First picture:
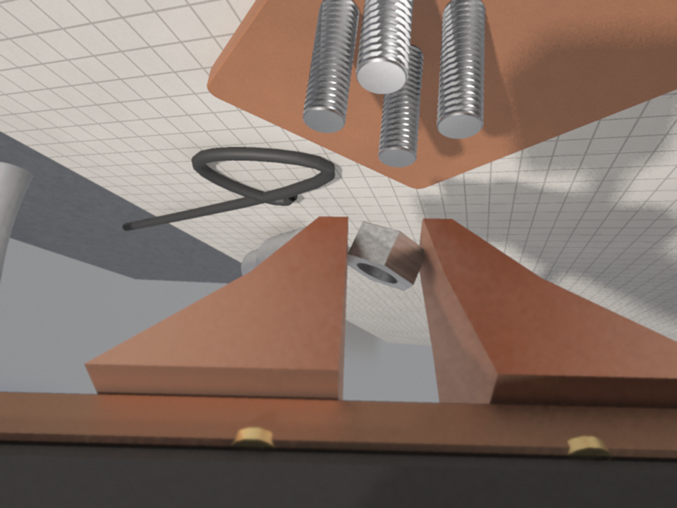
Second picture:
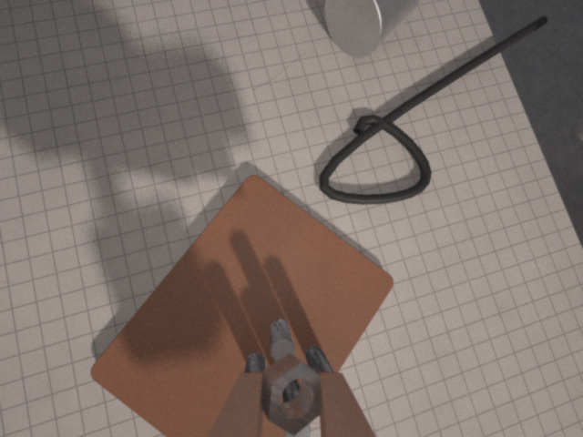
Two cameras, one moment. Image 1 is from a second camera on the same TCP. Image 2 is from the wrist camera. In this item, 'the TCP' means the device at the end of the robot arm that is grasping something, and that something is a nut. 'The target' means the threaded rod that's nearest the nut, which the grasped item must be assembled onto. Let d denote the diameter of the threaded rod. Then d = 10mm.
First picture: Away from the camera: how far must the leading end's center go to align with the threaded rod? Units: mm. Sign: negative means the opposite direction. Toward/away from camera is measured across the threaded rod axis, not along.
1.8

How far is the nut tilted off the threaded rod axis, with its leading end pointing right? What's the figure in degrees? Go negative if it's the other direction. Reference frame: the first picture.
18

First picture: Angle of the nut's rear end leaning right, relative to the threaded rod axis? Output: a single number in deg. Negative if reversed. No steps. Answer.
-18
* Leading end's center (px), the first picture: [391, 241]
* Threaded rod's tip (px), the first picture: [397, 158]
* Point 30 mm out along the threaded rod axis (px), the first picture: [387, 273]
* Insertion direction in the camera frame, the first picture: [0.11, -0.95, 0.28]
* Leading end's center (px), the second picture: [286, 384]
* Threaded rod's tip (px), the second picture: [282, 351]
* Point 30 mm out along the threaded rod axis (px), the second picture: [288, 390]
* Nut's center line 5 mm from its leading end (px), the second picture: [292, 392]
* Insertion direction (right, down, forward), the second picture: [-0.08, 0.14, 0.99]
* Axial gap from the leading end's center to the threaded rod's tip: 22.7 mm
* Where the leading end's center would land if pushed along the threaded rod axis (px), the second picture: [282, 355]
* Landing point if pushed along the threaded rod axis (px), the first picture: [398, 155]
